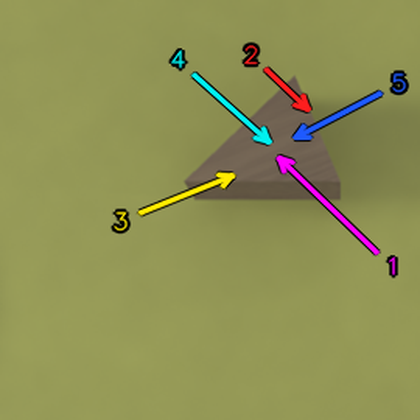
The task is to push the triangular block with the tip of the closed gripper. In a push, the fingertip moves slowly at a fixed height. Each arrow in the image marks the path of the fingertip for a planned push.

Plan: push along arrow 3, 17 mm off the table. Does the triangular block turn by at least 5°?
No

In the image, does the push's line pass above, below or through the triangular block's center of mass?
Through it

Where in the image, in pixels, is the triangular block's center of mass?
(275, 156)

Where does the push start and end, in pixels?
From (140, 212) to (232, 175)
